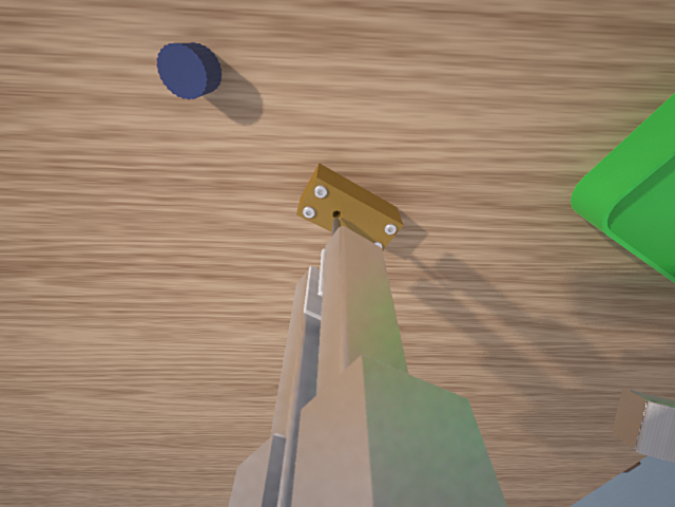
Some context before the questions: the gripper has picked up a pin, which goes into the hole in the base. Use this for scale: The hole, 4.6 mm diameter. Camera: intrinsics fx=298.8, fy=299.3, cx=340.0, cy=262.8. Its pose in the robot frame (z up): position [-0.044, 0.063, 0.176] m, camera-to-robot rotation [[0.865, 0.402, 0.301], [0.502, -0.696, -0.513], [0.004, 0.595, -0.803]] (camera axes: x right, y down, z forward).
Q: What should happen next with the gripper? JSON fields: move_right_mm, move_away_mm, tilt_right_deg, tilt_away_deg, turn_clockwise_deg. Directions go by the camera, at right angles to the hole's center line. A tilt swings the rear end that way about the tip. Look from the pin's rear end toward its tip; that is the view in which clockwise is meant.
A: {"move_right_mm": 0.1, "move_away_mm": 0.0, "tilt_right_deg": 0, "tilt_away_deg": 0, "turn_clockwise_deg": 0}

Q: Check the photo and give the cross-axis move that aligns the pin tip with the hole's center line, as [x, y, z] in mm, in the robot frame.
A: [0.1, 0.1, 0.0]

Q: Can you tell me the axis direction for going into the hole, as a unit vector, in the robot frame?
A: [0.00, 0.00, -1.00]

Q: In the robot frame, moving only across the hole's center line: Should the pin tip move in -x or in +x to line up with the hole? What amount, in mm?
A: 0 mm

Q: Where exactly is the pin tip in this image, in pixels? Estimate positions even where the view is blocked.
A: (336,216)

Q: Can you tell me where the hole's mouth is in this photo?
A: (336,214)

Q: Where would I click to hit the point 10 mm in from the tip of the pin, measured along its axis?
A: (336,225)

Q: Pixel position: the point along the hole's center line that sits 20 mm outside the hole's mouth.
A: (336,233)

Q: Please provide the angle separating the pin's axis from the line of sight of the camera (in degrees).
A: 28°

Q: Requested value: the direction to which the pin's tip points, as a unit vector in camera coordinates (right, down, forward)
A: [0.00, -0.60, 0.80]

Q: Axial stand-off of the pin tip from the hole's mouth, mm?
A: 2 mm

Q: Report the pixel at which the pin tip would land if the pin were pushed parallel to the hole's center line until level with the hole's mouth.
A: (336,214)

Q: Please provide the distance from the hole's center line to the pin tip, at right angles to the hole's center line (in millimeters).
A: 0 mm
